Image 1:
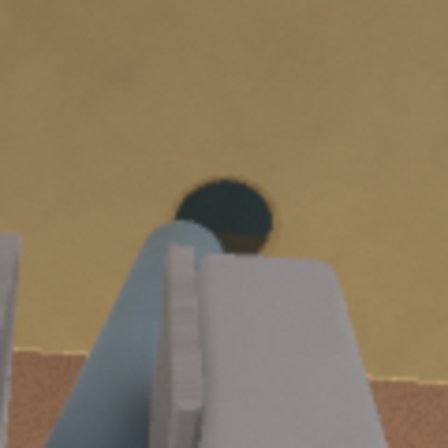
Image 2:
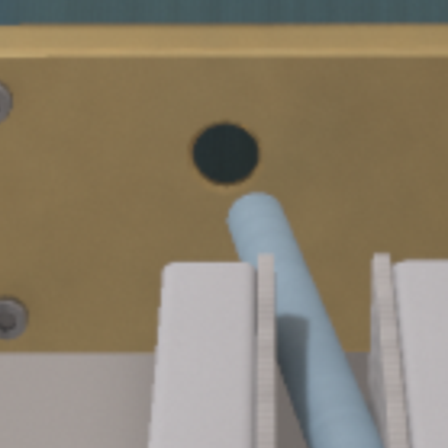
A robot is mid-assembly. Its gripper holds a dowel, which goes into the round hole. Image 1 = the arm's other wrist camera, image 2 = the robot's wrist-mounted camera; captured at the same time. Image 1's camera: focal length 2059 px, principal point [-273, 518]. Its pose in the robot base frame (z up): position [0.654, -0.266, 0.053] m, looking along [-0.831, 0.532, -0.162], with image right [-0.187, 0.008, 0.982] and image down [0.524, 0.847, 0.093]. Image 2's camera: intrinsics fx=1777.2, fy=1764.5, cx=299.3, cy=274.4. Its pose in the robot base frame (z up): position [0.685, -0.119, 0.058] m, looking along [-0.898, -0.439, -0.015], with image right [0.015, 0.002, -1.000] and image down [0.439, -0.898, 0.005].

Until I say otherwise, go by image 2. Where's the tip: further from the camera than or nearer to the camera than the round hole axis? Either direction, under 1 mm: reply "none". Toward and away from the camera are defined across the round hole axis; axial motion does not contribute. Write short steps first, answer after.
Image 2: tip at [255, 218], round hole at [225, 157]
Image 1: tip at [181, 259], round hole at [222, 228]
Let g be the gap along the axis, d the offset away from image 2's camera, and s the offset to the right in image 2
s ≈ 3.6 mm
In image 2 it looks 6.6 mm out along the axis: 0.38 g + 0.92 d - 0.02 s = 6.6
In image 1 it looks 2.1 mm out along the axis: 0.4 g - 0.9 d - 0.18 s = 2.1
Solving: g = 12.0 mm, d = 2.3 mm
Final answer: Further
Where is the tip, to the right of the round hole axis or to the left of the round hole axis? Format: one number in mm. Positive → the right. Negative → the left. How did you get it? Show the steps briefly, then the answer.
Tip at [255, 218], round hole at [225, 157]
Gap along the axis ≈ 11.9 mm
Pushed straight in, it lands at [256, 176]
Its miss has a component of 31.4 px to the right
Scale that way ≈ 8.68 px/mm
Offset = 31.4 / 8.68 = 3.6 mm
Final answer: 3.6
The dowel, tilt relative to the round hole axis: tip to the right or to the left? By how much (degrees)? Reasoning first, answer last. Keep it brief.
Tip at [255, 218]
30 mm back along its center line: [306, 349]
If it were straight, that would be at [253, 348]
The difference has a component of 53.4 px to the right
At about 10.57 px/mm, that's 53.4 / 10.57 = 5.1 mm
Its tail end leans asin(5.1 / 30) = 10° that way, so its tip points to the left
Final answer: Left, 10 deg
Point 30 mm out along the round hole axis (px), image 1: [228, 404]
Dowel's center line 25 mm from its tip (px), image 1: [116, 406]
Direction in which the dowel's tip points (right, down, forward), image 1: [0.35, -0.49, 0.80]
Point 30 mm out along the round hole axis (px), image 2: [219, 270]
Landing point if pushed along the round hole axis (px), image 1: [182, 197]
